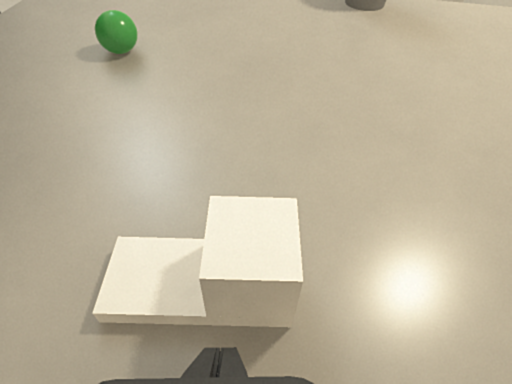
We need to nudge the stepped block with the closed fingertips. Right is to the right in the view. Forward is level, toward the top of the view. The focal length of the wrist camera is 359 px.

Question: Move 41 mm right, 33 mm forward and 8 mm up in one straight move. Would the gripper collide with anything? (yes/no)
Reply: yes

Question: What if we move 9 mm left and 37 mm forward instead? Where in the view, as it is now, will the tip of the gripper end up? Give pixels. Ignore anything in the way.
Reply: (206, 276)

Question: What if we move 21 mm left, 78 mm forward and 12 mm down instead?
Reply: (195, 222)
